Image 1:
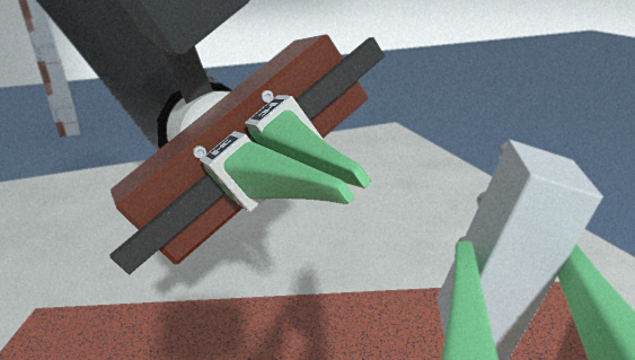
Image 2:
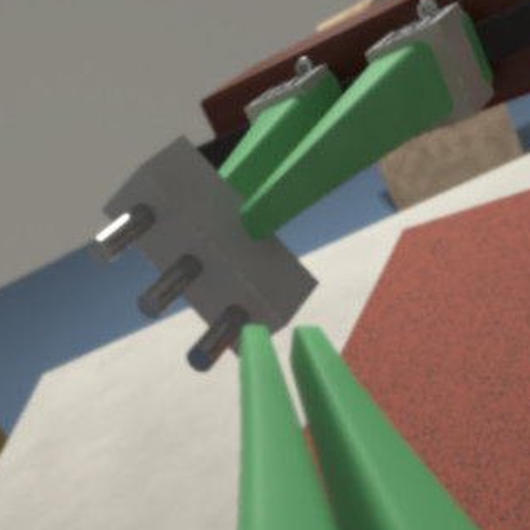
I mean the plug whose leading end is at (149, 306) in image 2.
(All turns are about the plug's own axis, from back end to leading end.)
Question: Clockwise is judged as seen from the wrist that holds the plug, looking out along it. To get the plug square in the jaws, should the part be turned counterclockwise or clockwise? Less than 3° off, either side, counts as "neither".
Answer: Counterclockwise
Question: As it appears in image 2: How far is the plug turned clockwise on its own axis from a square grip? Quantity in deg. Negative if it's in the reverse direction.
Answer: -19
